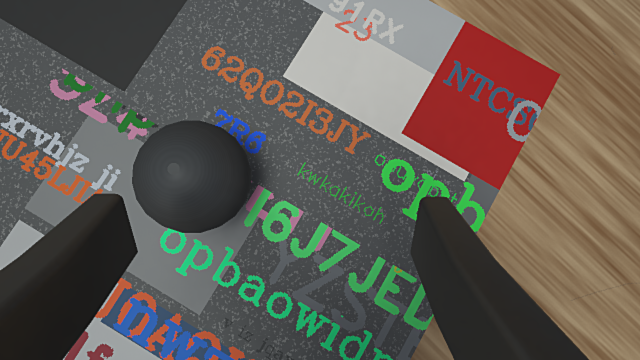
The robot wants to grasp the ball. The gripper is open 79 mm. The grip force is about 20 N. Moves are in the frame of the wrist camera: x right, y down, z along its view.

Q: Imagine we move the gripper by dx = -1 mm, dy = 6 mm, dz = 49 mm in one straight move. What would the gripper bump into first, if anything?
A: The ball

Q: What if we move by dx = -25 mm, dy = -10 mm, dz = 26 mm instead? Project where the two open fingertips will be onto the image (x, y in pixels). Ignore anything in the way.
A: (98, 187) and (324, 189)

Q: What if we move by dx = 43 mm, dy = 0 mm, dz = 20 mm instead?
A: (292, 218) and (525, 219)

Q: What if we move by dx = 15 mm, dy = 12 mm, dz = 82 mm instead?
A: (246, 228) and (401, 229)

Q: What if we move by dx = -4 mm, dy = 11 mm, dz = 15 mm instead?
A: (142, 254) and (389, 255)
